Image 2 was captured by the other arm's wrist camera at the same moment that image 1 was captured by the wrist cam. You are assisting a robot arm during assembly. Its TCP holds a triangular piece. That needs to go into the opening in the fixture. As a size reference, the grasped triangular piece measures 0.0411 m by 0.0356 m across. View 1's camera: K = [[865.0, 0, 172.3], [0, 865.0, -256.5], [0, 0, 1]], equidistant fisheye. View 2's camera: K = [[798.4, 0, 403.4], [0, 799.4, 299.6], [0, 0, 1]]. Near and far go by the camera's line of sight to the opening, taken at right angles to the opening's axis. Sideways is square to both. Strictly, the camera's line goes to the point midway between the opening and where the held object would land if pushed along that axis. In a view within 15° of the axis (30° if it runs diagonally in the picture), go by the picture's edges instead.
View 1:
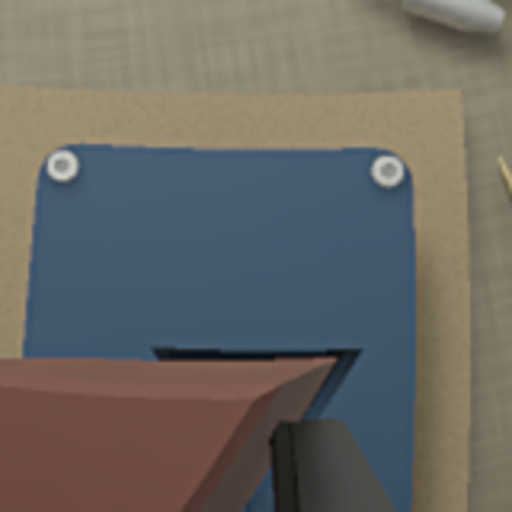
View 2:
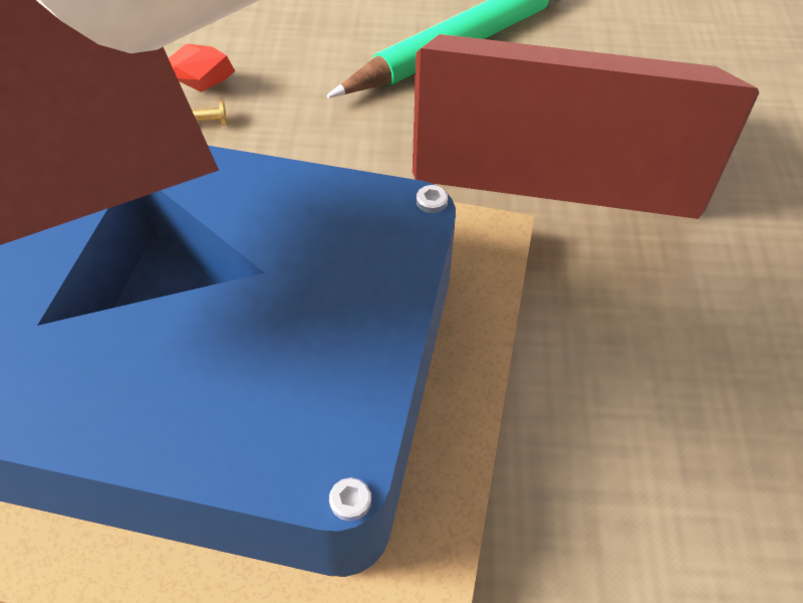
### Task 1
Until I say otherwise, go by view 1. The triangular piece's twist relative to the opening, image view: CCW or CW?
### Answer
CCW
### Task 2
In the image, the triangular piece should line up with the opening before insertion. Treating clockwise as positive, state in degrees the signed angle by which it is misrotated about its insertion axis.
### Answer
-2.6°
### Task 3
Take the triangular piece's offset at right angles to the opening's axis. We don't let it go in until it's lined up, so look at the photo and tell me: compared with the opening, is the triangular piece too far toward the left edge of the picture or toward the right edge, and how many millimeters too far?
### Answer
Toward the left edge, 7.3 mm
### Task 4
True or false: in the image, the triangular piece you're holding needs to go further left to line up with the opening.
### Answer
False
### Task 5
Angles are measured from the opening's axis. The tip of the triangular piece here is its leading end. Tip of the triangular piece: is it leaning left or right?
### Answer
Right.
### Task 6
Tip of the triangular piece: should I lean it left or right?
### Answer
Left.
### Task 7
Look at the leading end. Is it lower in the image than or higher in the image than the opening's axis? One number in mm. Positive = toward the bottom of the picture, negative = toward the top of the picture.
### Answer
-0.8
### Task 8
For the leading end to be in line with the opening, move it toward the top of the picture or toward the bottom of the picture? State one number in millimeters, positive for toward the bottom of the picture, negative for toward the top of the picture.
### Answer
0.8
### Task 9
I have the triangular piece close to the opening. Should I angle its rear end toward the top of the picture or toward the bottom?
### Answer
Bottom
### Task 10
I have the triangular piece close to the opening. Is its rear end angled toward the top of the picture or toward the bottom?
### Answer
Top
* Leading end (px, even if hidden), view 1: (210, 428)
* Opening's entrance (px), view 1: (254, 406)
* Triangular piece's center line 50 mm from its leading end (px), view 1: (119, 468)
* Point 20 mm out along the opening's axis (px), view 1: (255, 422)
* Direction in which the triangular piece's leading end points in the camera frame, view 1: [0.23, 0.62, 0.75]
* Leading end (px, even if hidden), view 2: (79, 163)
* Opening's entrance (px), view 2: (146, 251)
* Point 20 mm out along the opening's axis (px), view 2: (118, 176)
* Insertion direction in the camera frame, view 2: [-0.02, 0.60, 0.80]
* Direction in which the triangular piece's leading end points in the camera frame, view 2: [0.08, 0.48, 0.87]
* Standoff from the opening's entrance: 29.7 mm
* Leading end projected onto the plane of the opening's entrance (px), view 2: (128, 279)
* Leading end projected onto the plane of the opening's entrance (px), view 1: (217, 404)
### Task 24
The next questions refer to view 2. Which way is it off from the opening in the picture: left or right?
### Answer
Left
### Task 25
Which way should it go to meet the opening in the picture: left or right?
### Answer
Right
